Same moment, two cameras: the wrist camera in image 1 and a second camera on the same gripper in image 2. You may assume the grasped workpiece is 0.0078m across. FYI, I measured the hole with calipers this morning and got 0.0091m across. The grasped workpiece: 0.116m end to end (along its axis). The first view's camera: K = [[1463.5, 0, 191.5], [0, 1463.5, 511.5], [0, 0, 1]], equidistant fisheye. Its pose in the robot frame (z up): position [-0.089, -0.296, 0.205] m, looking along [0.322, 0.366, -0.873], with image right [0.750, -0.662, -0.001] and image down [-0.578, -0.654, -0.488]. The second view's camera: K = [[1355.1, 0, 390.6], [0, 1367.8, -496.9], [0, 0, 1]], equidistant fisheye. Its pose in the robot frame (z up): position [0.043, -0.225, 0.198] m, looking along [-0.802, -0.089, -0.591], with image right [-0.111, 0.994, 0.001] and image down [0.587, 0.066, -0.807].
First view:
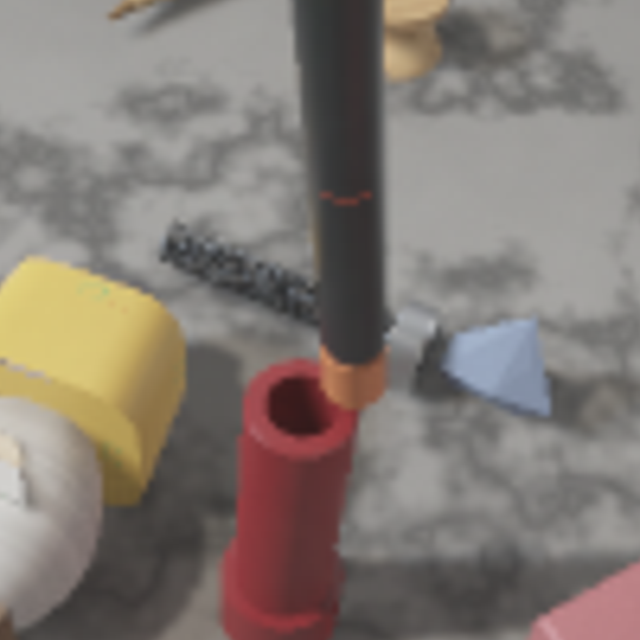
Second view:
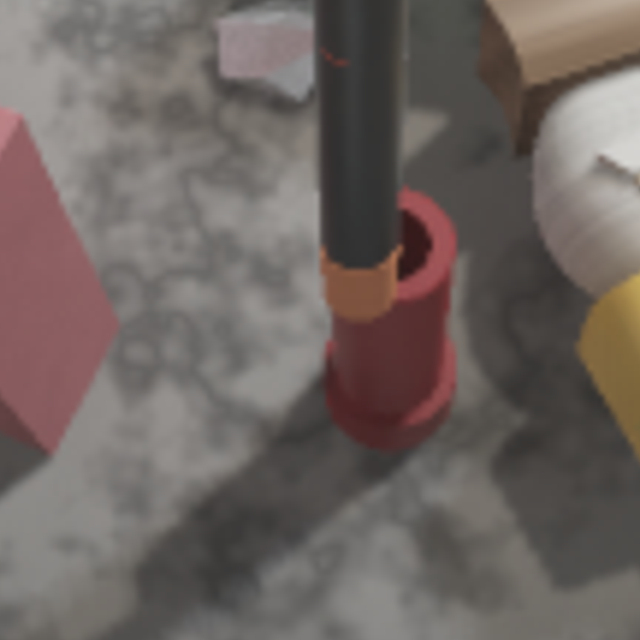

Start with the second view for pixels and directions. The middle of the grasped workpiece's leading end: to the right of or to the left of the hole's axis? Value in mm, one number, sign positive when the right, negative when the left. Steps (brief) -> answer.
Bottom at [359, 293], hole at [389, 243]
Gap along the axis ≈ 0.9 mm
Pushed straight in, it lands at [359, 296]
Its miss has a component of 31.4 px to the left
Scale that way ≈ 9.45 px/mm
Offset = 31.4 / 9.45 = 3.3 mm
So: -3.3
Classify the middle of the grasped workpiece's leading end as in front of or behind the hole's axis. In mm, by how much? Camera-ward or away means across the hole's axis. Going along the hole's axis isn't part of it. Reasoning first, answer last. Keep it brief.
The second view: bottom at [359, 293], hole at [389, 243]
The first view: bottom at [355, 384], hole at [302, 405]
Let g be the gap along the axis, d the offset away from the second view's camera, and s the offset to the right in the second view
s ≈ -3.3 mm
In the second view it looks -5.4 mm out along the axis: 0.39 g + 0.92 d + 0.03 s = -5.4
In the first view it looks 3.3 mm out along the axis: 0.55 g - 0.7 d + 0.45 s = 3.3
Solving: g = 0.9 mm, d = -6.1 mm
So: 6.1 mm in front
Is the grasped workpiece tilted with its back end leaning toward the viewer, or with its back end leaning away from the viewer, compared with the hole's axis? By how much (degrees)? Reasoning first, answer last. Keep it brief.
If it were straight, the grasped workpiece would be seen about 21° from end-on
It's seen about 29° from end-on
Its back end leans 29 - 21 = 8° away from the viewer, so its bottom points toward the viewer
So: 8 degrees away
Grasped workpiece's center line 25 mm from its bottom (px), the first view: [350, 273]
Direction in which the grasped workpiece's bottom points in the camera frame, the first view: [0.12, 0.39, 0.91]
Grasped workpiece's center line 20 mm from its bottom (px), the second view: [359, 191]
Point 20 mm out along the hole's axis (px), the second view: [389, 164]
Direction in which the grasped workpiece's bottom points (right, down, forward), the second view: [-0.02, 0.89, 0.46]
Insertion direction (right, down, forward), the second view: [0.00, 0.81, 0.59]
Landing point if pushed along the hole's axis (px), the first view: [354, 388]
